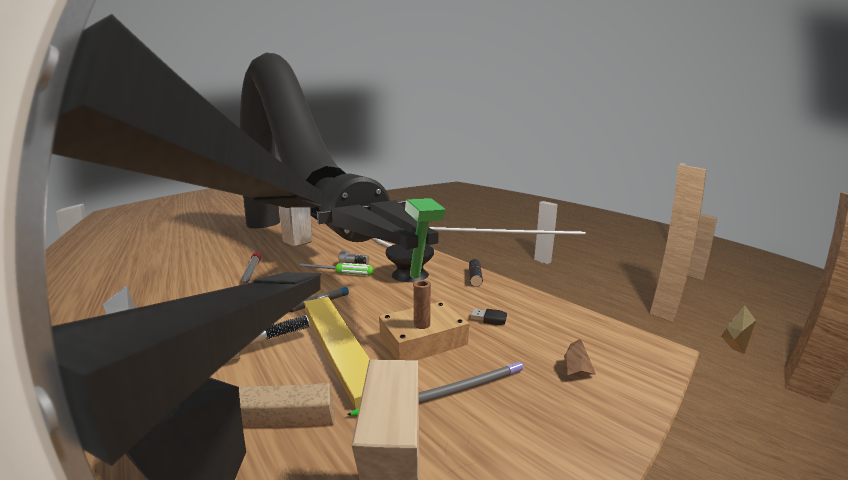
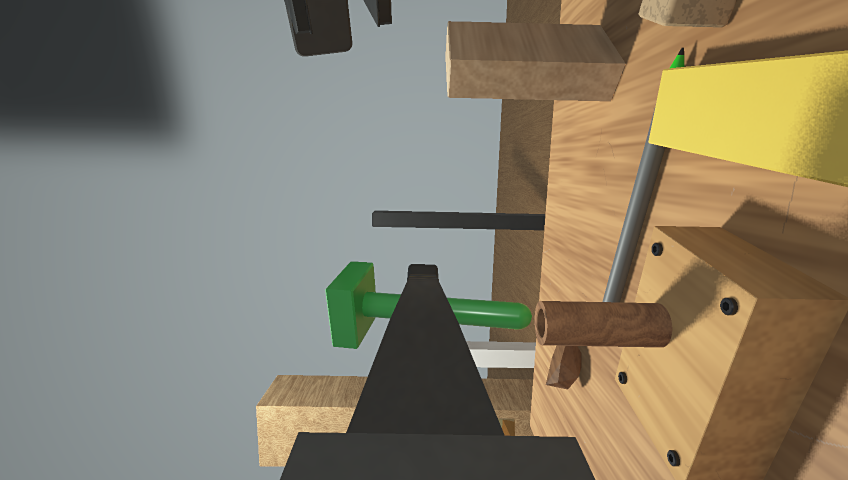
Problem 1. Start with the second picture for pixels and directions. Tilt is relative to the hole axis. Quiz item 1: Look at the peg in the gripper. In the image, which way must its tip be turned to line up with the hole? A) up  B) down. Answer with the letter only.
A
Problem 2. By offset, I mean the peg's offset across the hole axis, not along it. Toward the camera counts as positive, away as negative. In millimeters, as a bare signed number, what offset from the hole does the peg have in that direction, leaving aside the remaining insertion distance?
5.4
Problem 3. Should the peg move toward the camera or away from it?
away
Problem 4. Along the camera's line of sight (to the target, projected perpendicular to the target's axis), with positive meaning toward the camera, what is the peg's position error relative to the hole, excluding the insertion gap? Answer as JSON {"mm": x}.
{"mm": 5.4}
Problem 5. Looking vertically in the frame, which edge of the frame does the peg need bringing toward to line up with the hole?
The bottom edge
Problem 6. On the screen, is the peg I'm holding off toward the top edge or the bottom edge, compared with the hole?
top
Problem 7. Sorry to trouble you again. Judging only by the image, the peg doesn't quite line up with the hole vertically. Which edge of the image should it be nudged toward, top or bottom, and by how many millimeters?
Bottom, 1.6 mm
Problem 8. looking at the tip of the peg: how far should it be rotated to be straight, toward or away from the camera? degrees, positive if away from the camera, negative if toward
+11°
